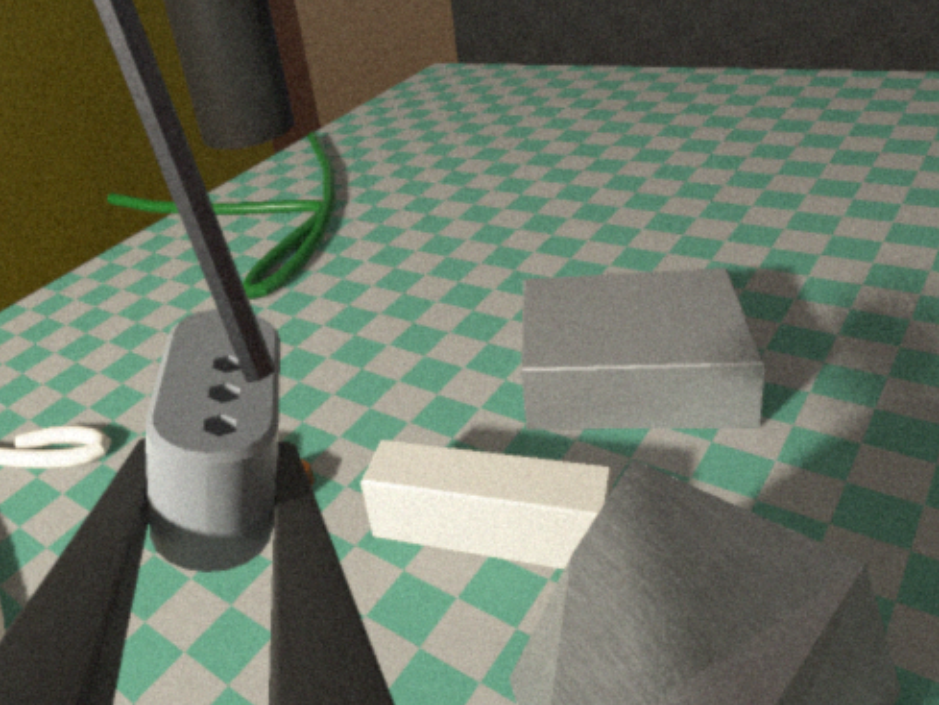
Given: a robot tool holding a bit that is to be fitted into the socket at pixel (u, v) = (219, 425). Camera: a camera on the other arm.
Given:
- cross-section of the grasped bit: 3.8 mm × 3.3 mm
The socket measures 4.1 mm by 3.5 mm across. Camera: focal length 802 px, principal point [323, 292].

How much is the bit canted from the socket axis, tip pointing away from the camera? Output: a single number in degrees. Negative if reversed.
-15
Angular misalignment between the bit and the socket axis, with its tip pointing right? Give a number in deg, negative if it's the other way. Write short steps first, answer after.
Tip at [261, 375]
30 mm back along its center line: [160, 119]
If it were straight, that would be at [271, 113]
The difference has a component of 114.2 px left
At about 10.09 px/mm, that's 114.2 / 10.09 = 11.3 mm
Its rear end leans asin(11.3 / 30) = 22° that way, so its tip points right
Final answer: 22
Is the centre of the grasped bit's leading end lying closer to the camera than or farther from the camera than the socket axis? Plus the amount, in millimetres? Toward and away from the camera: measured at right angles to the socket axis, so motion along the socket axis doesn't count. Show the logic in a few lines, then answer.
Tip at [261, 375], socket at [219, 425]
Gap along the axis ≈ 3.0 mm
Pushed straight in, it lands at [260, 397]
Its miss has a component of 28.3 px farther from the camera
Scale that way ≈ 5.32 px/mm
Offset = 28.3 / 5.32 = 5.3 mm
Final answer: 5.3 mm farther
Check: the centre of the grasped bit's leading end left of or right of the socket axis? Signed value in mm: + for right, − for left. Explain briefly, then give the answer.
Tip at [261, 375], socket at [219, 425]
Gap along the axis ≈ 3.0 mm
Pushed straight in, it lands at [260, 397]
Its miss has a component of 39.8 px right
Scale that way ≈ 9.02 px/mm
Offset = 39.8 / 9.02 = 4.4 mm
Final answer: 4.4
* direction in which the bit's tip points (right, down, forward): [0.33, 0.91, 0.23]
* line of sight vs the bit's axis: 73°
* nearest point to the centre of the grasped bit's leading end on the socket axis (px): [220, 402]
